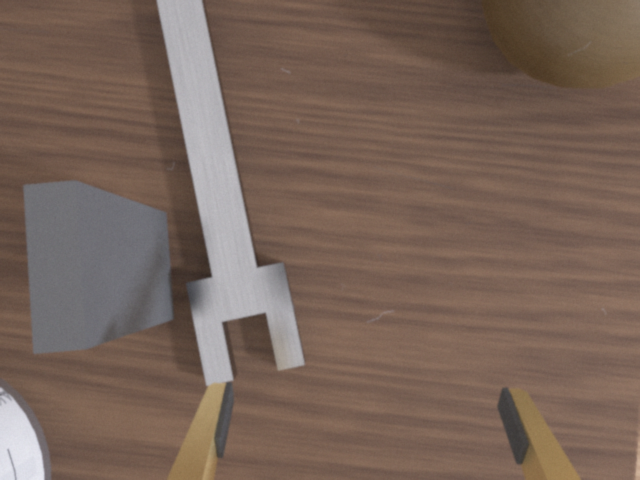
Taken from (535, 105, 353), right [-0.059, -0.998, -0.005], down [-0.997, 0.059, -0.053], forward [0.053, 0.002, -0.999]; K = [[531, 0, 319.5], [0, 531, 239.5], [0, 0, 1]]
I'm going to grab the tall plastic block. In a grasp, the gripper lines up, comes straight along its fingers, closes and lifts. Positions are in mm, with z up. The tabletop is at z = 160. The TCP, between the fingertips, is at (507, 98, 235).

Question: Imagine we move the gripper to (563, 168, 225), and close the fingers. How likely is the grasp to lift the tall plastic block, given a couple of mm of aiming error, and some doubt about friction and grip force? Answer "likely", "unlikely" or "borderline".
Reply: likely
